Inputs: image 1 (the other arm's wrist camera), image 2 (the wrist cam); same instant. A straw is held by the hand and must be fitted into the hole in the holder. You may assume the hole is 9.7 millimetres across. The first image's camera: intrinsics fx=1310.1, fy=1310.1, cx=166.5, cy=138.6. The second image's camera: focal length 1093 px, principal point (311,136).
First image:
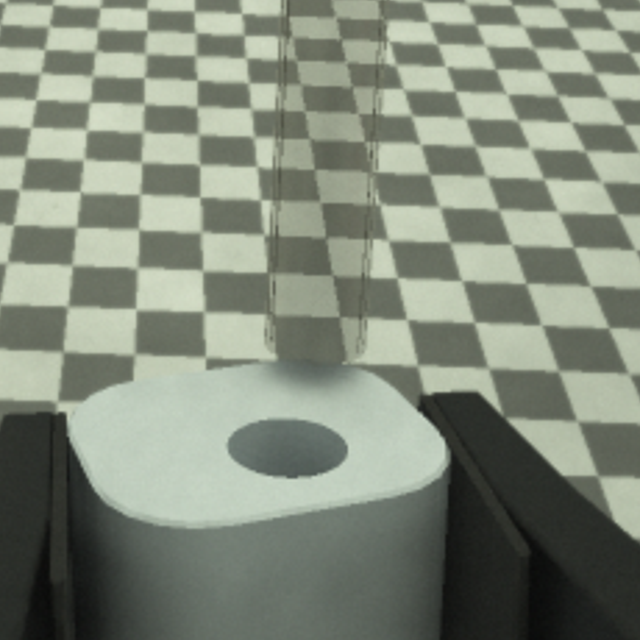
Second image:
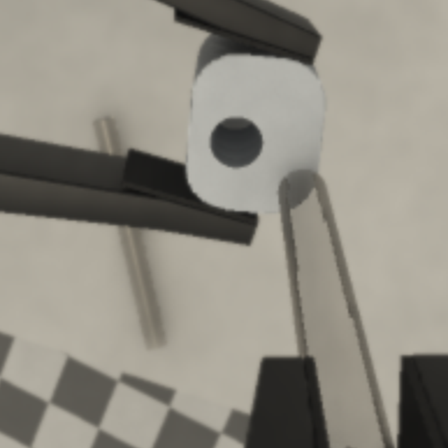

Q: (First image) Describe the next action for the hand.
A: Shift the straw 2.1 mm left and 14.9 mm towards the camera. Then slide it straight in.
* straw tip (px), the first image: (314,344)
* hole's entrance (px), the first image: (287,446)
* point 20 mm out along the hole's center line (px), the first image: (291,210)
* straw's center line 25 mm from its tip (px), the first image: (330,73)
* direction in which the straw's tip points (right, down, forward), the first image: [-0.03, 0.97, 0.26]
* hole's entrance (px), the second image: (236,142)
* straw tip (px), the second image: (302,192)
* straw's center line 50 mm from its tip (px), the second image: (325,309)
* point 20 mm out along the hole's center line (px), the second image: (237,172)
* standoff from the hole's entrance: 2.2 mm
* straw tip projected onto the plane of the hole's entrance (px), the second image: (301,189)
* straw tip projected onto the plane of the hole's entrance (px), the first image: (314,367)
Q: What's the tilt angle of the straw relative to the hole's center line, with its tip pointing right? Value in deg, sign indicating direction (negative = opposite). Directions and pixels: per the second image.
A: 0
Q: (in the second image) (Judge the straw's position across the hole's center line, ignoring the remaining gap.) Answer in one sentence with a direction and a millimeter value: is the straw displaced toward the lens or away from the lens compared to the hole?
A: It is displaced 10.4 mm away from the lens.
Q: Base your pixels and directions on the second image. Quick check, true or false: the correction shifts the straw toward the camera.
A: True
